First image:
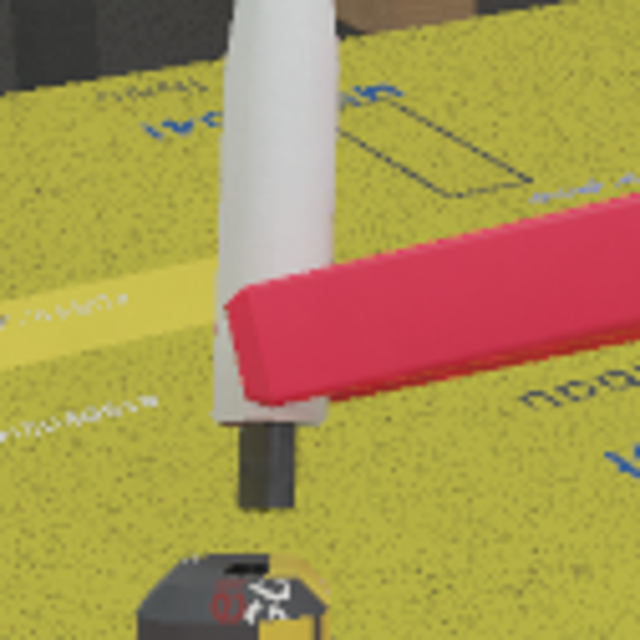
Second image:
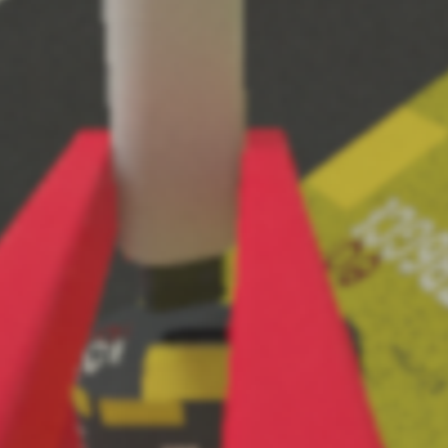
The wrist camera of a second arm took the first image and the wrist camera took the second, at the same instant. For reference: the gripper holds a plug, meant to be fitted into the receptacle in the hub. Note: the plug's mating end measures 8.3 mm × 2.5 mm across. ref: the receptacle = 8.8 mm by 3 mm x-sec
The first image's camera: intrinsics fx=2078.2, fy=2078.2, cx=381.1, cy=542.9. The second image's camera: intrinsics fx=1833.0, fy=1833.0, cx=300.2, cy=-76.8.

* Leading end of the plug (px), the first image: [265, 511]
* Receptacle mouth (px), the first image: [246, 569]
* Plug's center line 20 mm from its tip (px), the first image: [274, 263]
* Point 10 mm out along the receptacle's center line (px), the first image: [244, 446]
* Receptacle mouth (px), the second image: [204, 336]
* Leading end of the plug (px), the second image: [184, 302]
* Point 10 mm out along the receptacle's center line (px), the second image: [191, 245]
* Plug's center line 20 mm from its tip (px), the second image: [177, 117]
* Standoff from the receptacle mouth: 4.8 mm
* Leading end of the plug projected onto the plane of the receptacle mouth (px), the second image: [191, 346]
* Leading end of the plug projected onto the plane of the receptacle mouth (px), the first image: [266, 570]
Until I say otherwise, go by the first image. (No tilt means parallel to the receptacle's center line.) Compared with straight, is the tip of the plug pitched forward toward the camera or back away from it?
The tip is pitched forward toward the camera.
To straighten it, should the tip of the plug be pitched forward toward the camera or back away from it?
The tip should be pitched back away from the camera.
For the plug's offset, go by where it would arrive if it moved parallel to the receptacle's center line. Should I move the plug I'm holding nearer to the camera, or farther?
I should move it farther.
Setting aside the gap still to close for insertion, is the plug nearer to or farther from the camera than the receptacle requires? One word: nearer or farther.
nearer
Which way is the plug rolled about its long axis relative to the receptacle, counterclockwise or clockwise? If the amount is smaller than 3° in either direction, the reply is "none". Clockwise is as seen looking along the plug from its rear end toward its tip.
Counterclockwise
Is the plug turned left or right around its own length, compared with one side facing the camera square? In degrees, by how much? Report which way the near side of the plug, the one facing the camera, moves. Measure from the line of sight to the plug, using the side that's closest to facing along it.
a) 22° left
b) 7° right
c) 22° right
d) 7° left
c
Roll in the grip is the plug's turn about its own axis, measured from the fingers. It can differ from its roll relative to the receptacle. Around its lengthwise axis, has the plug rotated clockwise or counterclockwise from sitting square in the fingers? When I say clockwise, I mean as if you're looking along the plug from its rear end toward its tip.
Counterclockwise
